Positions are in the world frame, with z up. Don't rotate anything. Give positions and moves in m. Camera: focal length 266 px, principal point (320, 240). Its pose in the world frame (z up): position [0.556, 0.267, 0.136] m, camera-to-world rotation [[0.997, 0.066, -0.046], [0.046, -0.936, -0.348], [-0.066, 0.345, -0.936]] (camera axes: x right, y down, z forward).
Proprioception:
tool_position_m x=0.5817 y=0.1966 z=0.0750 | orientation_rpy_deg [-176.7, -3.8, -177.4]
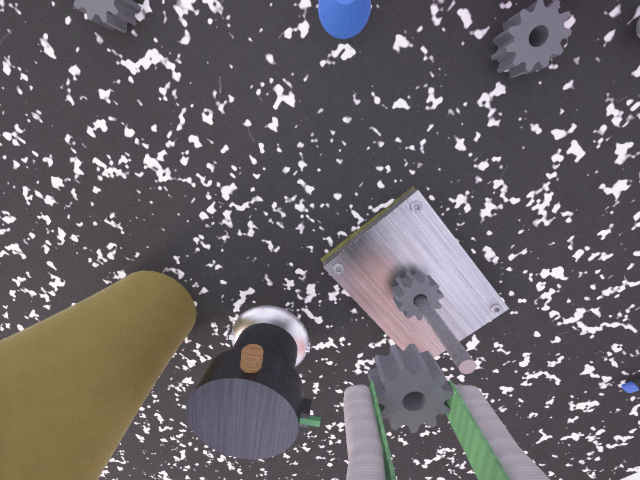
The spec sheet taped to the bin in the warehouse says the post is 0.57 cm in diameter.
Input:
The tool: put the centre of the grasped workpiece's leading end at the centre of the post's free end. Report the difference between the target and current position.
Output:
x=0.0217 y=0.0020 z=-0.0032
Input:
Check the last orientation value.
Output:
[-176.7, -3.8, -177.4]
